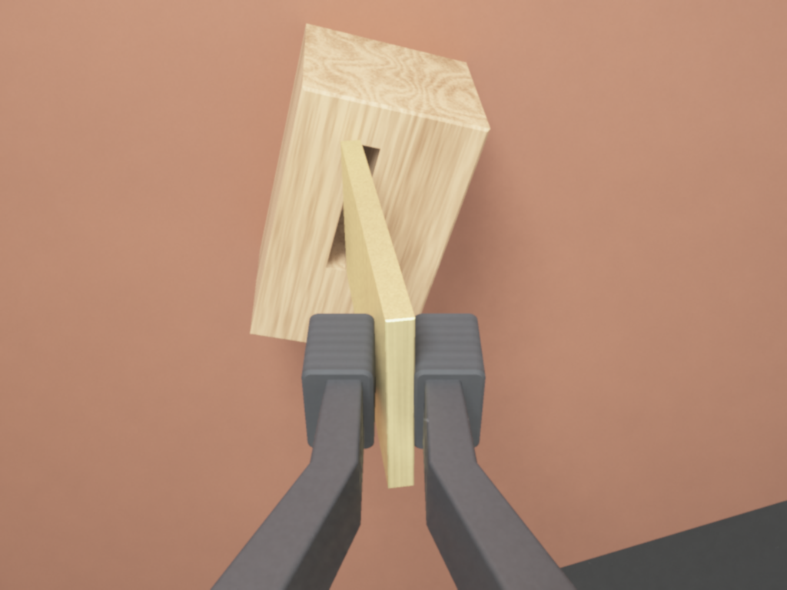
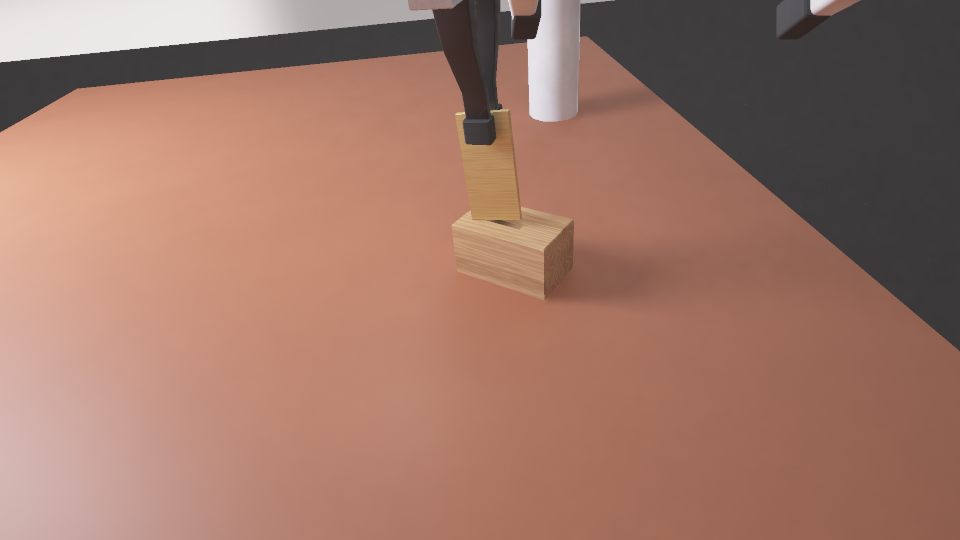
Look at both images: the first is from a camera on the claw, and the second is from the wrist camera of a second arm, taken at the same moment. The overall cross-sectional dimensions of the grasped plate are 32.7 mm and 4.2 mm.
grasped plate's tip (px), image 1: (353, 209)
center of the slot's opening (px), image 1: (351, 211)
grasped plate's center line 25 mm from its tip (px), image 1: (366, 265)
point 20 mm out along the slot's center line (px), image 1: (354, 262)
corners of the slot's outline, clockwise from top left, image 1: (358, 144), (380, 148), (345, 271), (325, 267)
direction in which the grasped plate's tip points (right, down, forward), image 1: [-0.15, -0.53, 0.84]
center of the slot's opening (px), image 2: (499, 221)
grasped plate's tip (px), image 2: (496, 218)
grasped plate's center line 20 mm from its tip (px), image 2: (492, 189)
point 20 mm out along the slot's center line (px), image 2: (497, 194)
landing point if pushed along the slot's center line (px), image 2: (497, 221)
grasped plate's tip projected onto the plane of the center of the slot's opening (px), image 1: (352, 205)
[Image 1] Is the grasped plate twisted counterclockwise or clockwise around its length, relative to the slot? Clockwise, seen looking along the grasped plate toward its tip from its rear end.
counterclockwise
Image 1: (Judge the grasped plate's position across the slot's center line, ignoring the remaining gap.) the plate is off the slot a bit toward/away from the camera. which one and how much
toward, 1.5 mm
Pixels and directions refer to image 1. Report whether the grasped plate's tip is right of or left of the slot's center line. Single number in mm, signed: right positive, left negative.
0.3
